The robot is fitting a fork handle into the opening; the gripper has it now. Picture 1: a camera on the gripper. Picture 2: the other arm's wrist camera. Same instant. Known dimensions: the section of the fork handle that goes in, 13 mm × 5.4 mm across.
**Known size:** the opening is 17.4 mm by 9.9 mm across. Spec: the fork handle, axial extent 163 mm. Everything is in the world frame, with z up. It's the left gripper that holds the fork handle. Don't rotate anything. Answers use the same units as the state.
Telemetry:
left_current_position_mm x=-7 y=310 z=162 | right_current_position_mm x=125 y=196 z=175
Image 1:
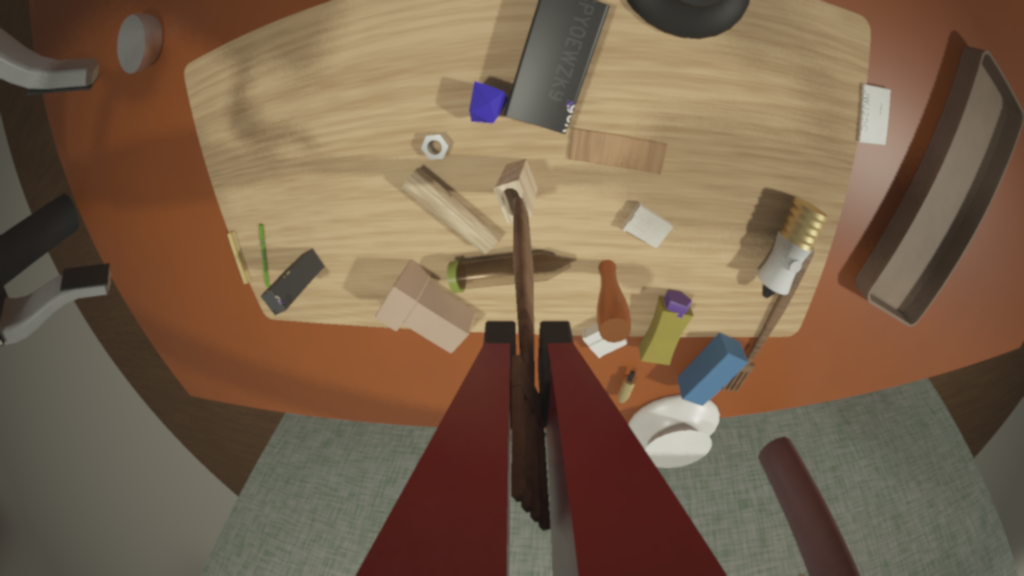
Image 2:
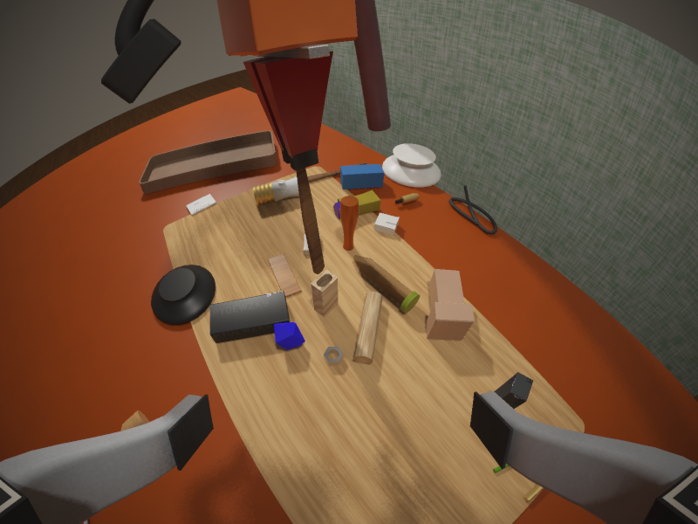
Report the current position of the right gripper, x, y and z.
x=125 y=196 z=175
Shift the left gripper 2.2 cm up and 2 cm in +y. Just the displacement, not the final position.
x=0 y=20 z=22
